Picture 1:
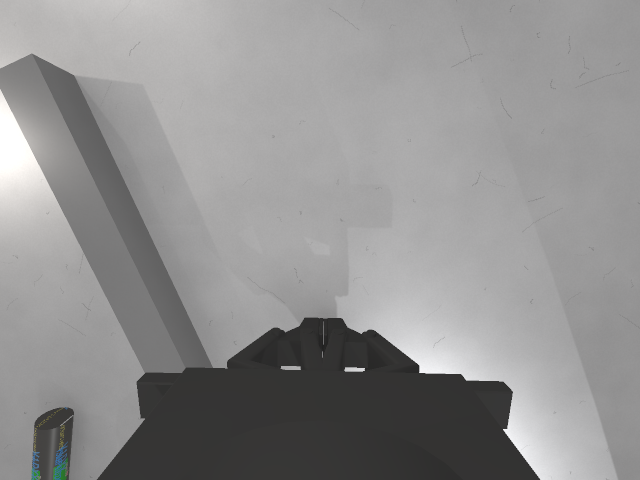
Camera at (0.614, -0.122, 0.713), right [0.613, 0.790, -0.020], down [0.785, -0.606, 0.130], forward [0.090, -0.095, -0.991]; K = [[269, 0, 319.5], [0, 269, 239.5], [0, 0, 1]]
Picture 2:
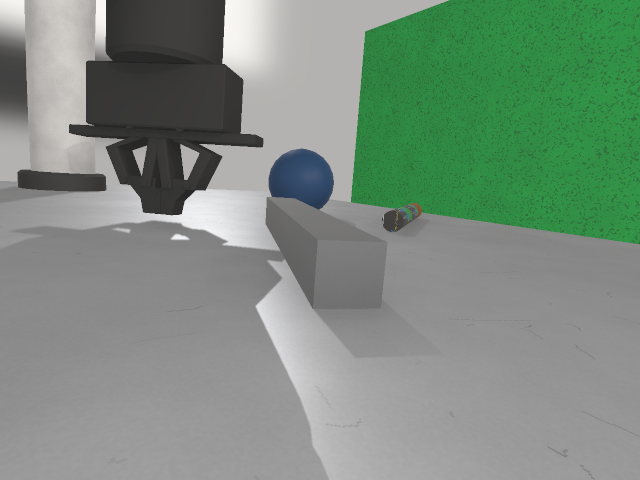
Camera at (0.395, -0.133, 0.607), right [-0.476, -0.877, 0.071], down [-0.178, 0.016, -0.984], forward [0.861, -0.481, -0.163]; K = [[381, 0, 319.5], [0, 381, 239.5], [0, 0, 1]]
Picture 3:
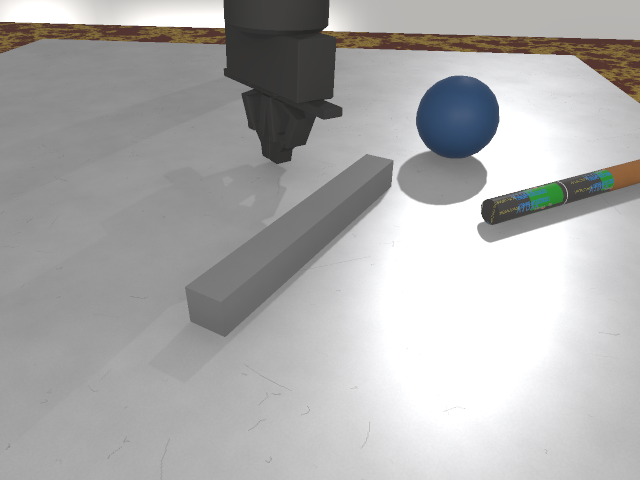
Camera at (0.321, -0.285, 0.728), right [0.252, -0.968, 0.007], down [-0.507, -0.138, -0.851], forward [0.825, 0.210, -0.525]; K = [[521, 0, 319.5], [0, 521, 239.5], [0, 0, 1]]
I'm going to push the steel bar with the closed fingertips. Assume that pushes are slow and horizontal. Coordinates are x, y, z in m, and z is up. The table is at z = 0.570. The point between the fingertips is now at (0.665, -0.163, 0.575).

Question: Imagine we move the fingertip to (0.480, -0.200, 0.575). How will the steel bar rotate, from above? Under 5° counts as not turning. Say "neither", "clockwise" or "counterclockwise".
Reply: counterclockwise

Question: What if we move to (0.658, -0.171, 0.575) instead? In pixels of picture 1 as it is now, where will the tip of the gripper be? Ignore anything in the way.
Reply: (303, 326)
